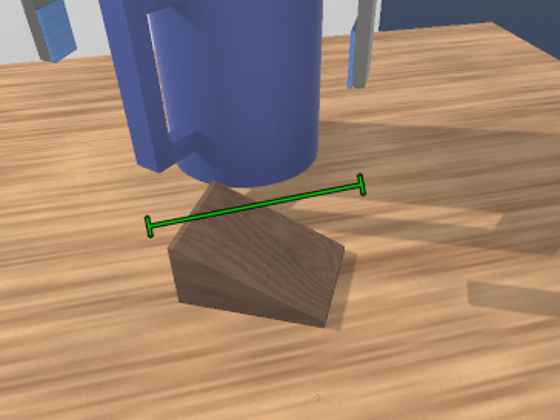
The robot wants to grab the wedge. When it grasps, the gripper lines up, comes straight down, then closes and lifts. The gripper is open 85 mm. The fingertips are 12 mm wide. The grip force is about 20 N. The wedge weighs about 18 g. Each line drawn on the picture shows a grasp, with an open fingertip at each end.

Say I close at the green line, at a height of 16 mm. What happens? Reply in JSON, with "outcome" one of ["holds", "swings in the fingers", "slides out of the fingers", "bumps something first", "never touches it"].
{"outcome": "slides out of the fingers"}
